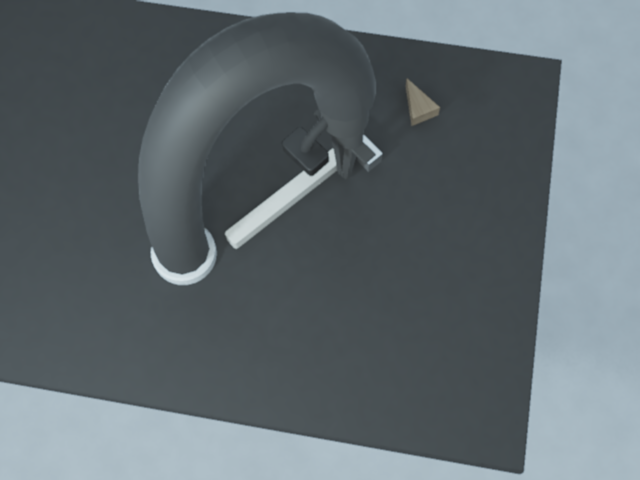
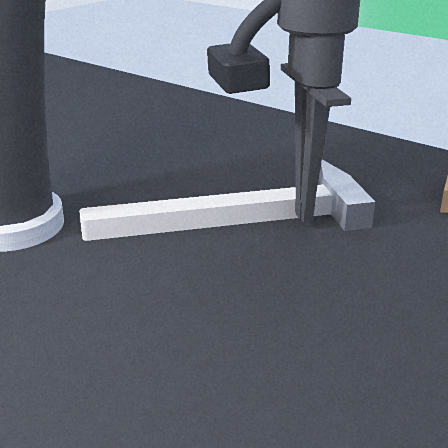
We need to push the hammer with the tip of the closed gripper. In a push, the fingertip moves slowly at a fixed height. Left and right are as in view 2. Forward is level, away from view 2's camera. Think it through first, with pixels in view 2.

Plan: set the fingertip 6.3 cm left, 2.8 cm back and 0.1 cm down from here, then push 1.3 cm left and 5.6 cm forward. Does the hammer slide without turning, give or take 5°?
Center of mass: (325, 198)
Path: (232, 232) to (218, 202)
Looking along the push, its line passes 9.6 cm left of the center of mass.
Pushing on the left turns it clockwise.
Answer: No
